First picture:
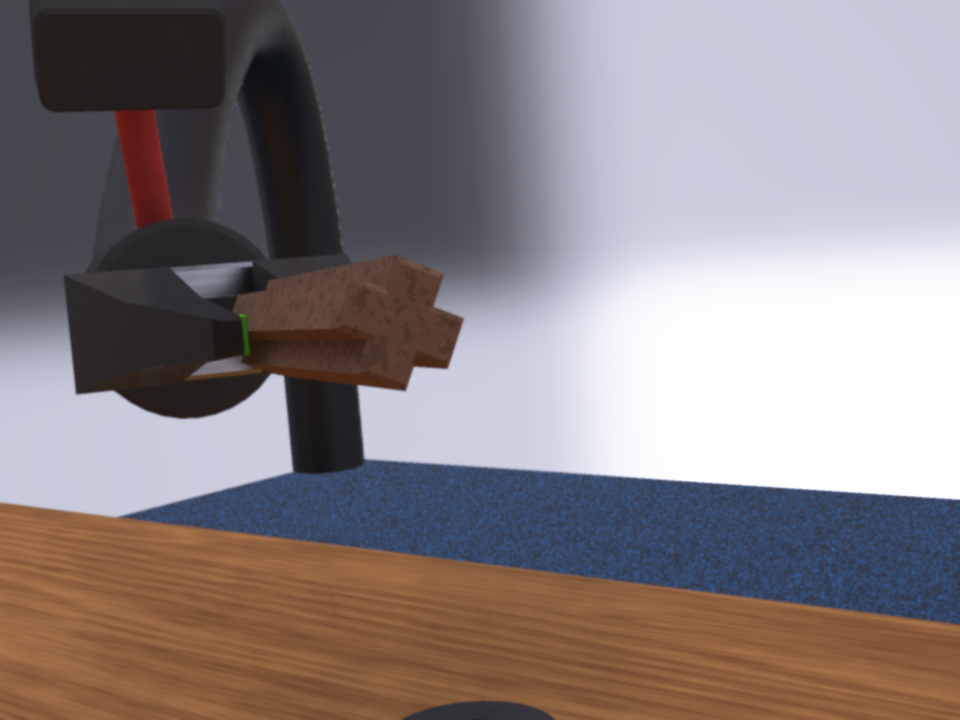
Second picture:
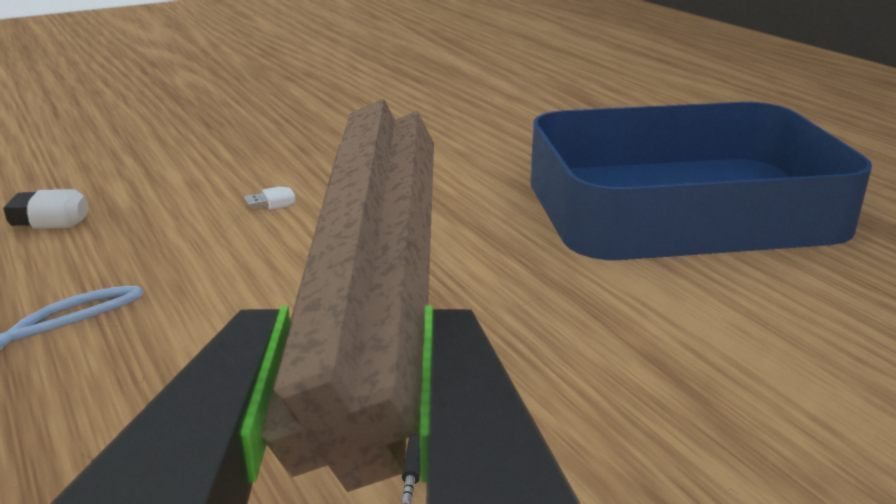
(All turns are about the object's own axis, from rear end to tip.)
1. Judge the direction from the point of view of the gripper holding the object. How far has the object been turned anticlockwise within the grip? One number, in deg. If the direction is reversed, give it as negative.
24
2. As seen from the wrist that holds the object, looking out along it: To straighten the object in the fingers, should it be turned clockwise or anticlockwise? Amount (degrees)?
24° clockwise
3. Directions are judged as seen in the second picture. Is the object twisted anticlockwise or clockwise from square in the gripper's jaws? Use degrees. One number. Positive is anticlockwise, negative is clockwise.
24
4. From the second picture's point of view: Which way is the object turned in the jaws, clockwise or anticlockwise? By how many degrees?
24° anticlockwise
